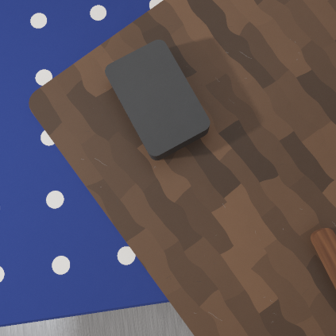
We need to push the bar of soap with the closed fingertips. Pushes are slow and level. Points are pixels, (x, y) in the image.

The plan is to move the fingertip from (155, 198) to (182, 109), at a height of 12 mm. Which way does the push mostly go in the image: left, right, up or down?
up

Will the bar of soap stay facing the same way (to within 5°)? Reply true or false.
false
